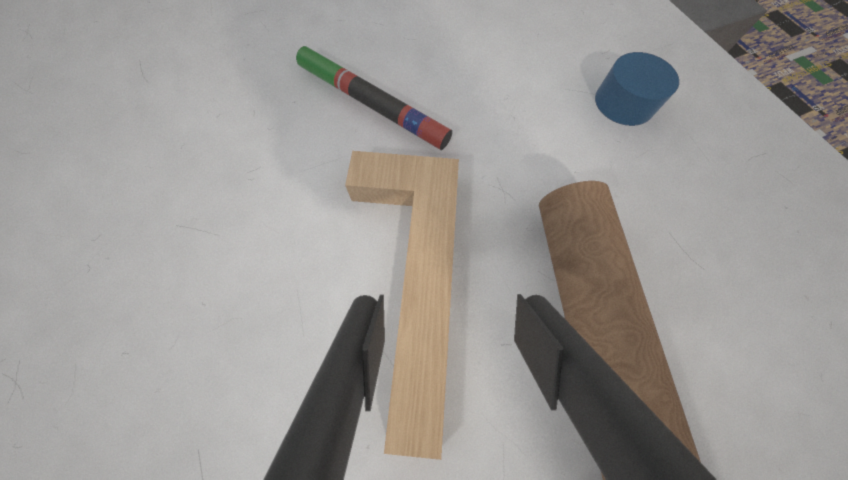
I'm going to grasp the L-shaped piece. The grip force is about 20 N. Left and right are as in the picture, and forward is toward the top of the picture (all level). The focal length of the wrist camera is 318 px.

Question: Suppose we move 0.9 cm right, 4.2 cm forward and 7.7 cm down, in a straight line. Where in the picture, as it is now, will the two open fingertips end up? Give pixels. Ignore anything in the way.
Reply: [416, 266] and [488, 266]

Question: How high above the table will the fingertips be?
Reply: 0.4 cm

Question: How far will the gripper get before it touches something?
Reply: About 6.4 cm

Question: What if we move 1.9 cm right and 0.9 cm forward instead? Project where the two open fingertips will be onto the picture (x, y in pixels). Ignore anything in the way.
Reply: [439, 293] and [566, 293]

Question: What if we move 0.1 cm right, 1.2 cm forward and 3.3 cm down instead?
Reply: [394, 302] and [493, 302]
